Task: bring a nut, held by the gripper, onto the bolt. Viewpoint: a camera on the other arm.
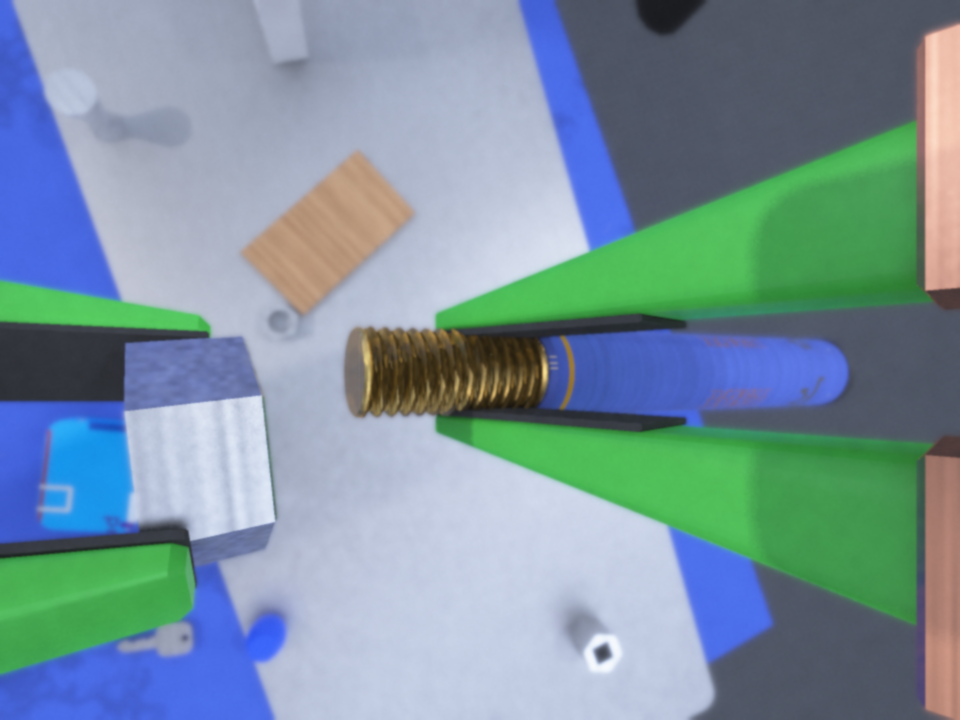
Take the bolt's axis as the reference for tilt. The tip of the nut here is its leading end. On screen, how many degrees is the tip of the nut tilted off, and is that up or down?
6°, up
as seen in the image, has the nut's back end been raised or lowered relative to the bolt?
it's been lowered.
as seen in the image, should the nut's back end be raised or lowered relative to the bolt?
it should be raised.
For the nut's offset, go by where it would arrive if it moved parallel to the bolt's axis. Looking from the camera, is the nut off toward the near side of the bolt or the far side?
Near side
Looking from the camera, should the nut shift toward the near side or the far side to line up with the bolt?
Far side
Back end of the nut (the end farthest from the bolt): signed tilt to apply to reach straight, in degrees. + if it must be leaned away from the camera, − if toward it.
2°
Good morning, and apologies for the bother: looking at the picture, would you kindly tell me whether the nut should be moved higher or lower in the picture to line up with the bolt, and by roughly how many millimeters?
Higher, by 7.8 mm
